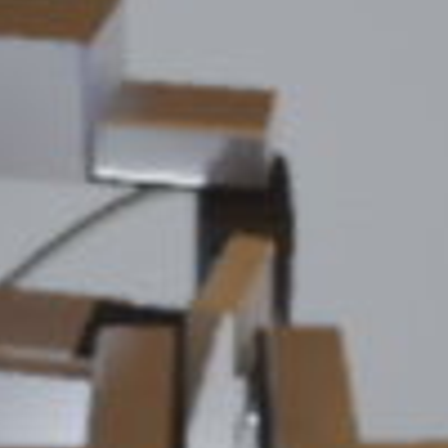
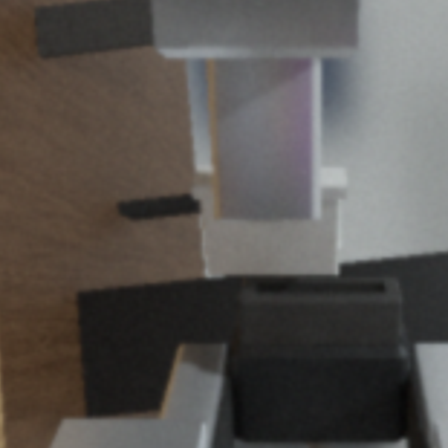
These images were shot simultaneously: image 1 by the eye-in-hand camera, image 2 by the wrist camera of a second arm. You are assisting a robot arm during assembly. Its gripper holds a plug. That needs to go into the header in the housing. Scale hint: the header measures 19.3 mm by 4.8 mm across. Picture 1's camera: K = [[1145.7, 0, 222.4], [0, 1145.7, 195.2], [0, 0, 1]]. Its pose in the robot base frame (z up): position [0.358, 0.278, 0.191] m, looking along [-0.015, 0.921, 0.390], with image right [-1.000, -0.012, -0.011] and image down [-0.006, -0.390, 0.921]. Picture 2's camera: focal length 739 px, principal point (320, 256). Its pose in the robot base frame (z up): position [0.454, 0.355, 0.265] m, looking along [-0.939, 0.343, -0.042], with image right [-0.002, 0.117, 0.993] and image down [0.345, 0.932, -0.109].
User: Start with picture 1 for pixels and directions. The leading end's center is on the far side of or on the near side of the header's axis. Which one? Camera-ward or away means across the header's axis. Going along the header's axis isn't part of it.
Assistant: Near side

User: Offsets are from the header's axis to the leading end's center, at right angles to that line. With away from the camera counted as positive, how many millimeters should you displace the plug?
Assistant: 6.8 mm

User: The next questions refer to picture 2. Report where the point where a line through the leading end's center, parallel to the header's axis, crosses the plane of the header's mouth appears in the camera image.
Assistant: (274, 286)

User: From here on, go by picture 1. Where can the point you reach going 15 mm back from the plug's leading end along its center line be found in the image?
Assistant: (211, 389)

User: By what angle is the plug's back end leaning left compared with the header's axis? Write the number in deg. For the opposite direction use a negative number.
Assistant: +18

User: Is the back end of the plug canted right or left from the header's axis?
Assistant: Left

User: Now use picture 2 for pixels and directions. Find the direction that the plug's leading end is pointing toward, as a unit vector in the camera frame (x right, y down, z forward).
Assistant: [-0.01, 0.79, 0.62]

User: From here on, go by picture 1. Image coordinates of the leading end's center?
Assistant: (251, 307)

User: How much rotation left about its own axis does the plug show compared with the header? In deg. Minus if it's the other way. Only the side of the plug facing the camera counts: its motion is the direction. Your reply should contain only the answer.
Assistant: +1

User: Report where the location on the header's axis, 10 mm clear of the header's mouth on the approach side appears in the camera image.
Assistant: (247, 394)

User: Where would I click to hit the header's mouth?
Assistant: (245, 340)

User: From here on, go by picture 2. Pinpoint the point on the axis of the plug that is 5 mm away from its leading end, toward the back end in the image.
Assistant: (272, 239)

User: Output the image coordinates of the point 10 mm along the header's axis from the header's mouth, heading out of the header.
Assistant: (320, 223)

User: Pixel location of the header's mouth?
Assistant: (320, 287)

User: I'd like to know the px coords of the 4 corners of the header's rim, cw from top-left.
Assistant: (256, 281), (383, 281), (386, 293), (253, 293)

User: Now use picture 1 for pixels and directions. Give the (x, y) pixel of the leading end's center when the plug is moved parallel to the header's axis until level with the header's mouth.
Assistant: (251, 292)

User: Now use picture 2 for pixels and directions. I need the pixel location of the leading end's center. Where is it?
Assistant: (273, 266)

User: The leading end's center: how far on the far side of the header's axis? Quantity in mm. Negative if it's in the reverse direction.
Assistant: +0.8
